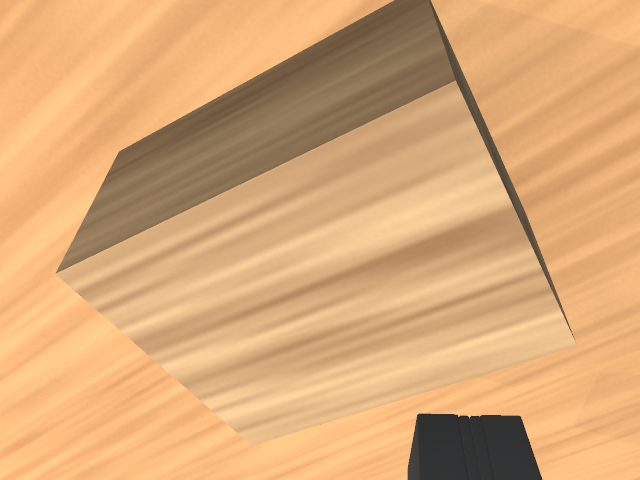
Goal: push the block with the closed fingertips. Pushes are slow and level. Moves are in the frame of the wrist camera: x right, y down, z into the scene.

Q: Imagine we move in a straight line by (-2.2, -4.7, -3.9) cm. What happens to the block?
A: It slides, and turns counterclockwise by about 20° (seen from above).

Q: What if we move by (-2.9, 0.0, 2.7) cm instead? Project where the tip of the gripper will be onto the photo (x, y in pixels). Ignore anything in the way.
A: (328, 411)

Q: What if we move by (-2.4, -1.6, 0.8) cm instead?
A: (352, 365)

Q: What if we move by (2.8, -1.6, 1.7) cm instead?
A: (556, 360)
